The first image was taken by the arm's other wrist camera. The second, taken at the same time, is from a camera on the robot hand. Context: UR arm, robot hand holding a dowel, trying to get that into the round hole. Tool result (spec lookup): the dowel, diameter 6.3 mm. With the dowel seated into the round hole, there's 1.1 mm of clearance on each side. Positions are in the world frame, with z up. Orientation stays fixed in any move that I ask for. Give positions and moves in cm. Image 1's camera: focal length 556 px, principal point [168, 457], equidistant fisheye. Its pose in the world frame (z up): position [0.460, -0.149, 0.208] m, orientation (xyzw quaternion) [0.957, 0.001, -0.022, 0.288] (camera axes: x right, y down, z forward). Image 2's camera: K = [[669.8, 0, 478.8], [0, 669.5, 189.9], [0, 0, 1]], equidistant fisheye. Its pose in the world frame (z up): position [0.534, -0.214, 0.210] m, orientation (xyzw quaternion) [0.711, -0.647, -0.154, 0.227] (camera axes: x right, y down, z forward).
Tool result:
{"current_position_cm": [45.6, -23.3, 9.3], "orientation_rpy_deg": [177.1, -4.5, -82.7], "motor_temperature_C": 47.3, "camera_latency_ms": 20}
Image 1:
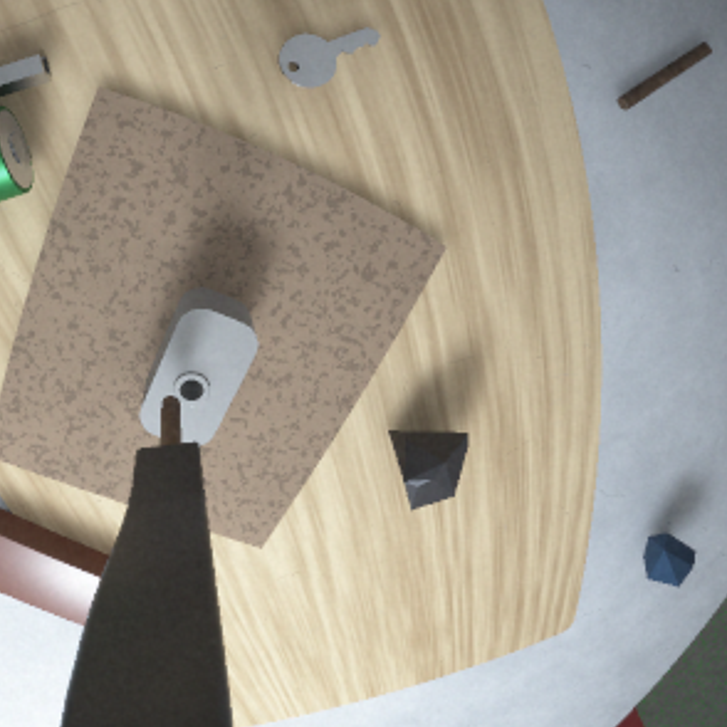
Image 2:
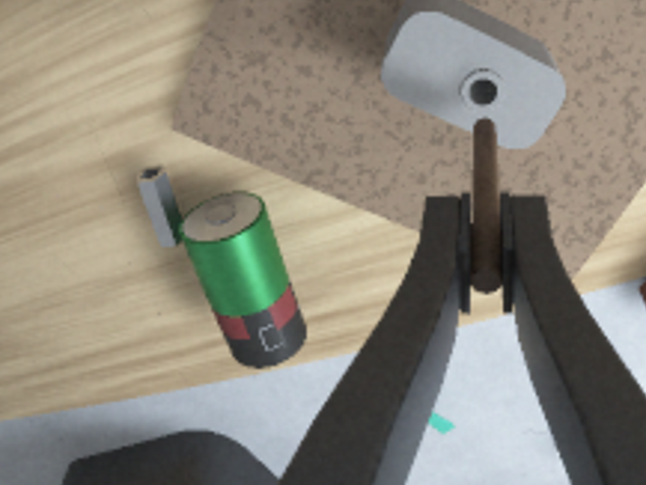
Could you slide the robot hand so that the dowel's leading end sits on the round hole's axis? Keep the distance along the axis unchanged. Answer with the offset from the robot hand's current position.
[0.7, 0.1, 0.0]
